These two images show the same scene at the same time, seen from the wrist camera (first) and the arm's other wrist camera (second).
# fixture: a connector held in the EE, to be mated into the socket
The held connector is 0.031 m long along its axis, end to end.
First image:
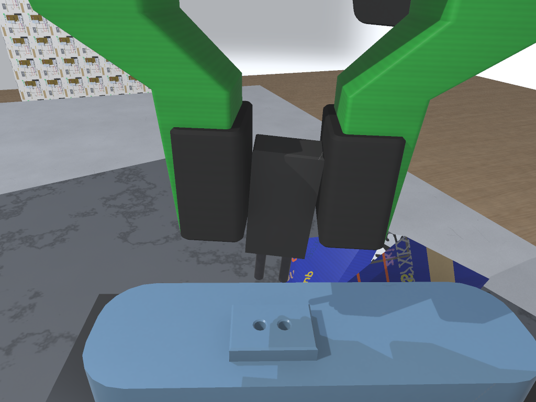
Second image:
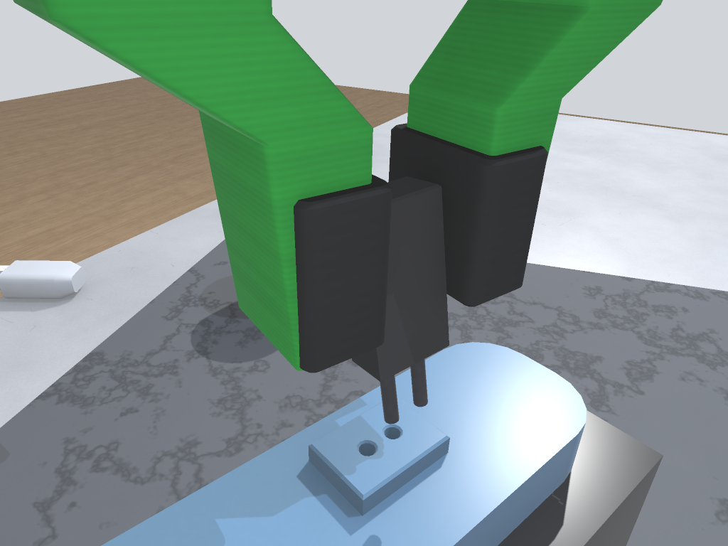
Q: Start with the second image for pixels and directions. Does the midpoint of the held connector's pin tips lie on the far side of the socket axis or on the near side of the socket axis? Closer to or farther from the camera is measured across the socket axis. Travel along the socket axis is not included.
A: near side
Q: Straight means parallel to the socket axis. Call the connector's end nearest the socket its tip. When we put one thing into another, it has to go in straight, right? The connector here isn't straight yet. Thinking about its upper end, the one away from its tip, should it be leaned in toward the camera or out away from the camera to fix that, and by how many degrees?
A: In toward the camera, 2.8 degrees.
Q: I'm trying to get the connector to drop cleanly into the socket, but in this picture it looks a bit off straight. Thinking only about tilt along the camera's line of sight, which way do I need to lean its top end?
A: Toward the camera
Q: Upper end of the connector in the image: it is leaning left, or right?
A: left
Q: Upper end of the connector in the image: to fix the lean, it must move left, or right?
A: right
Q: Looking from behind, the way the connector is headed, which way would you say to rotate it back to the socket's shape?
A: Counterclockwise.
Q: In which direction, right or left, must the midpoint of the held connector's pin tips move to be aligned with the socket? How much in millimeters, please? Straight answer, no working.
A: 3.5 mm left
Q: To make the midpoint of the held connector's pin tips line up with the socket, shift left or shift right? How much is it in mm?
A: 3.5 mm left
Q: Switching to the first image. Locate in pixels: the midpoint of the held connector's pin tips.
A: x=271, y=277
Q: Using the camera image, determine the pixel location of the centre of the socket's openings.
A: x=272, y=324
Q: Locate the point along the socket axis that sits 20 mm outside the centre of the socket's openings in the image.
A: x=275, y=246
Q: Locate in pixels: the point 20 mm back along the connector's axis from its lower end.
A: x=281, y=200
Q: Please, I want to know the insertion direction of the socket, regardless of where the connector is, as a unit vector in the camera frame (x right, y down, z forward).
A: [-0.02, 0.87, 0.49]
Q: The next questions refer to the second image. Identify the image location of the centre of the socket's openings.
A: x=380, y=439
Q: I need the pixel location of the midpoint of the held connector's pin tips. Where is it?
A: x=406, y=410
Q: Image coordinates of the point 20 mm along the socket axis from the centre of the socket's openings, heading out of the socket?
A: x=385, y=329
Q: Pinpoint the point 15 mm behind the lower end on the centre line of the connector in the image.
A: x=397, y=315
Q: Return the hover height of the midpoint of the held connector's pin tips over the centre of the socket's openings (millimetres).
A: 8.9
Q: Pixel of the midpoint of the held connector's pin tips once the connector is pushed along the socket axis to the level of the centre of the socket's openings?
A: x=402, y=456
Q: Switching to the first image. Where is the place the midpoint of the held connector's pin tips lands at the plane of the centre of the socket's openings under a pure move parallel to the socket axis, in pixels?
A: x=269, y=309
